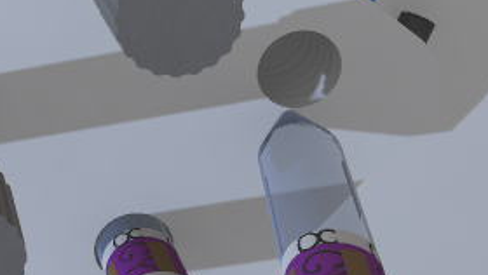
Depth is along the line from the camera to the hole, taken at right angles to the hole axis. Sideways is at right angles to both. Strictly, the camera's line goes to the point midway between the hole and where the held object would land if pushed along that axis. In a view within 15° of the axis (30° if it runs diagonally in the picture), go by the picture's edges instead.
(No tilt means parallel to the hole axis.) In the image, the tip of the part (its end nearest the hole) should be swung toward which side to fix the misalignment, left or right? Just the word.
left
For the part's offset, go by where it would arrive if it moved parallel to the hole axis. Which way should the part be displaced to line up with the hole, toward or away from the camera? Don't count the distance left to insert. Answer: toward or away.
toward
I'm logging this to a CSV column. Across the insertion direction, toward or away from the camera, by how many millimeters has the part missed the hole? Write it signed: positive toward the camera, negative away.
-5
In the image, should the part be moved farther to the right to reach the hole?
Yes
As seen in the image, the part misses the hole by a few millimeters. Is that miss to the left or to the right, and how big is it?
To the left, 6 mm
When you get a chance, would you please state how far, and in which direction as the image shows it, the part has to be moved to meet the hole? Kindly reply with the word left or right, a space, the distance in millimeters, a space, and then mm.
right 6 mm
